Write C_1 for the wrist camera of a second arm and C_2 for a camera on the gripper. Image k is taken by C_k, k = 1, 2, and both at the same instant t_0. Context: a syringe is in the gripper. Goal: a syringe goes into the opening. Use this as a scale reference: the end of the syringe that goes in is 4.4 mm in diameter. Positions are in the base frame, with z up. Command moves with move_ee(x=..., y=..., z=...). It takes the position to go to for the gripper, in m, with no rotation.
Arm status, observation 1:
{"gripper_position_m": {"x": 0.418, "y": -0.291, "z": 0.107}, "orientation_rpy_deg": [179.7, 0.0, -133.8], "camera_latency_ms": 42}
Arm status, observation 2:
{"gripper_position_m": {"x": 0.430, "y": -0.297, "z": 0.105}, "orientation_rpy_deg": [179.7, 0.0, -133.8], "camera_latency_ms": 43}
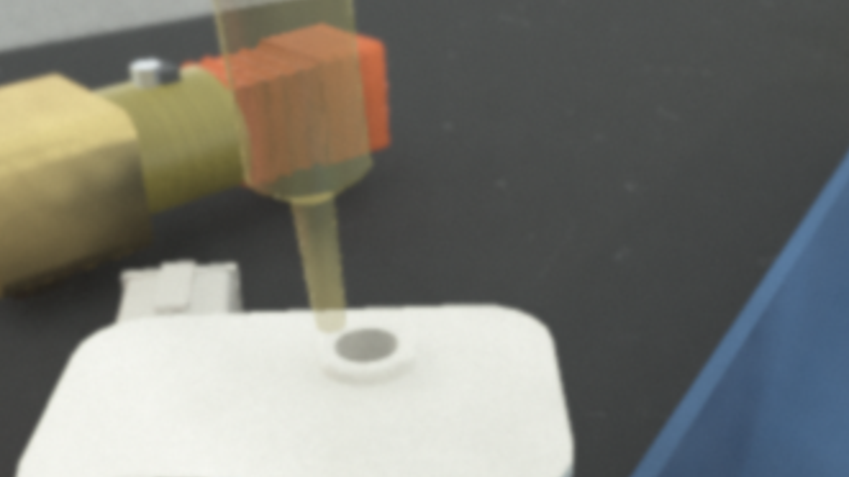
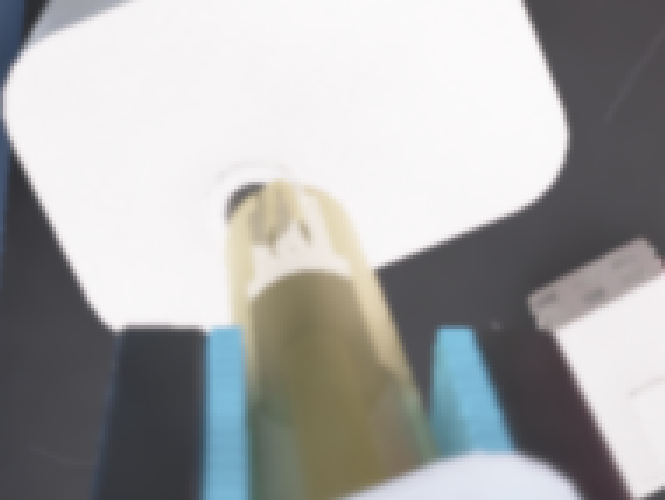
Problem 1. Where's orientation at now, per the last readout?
[179.7, 0.0, -133.8]

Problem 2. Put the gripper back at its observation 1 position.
move_ee(x=0.418, y=-0.291, z=0.107)
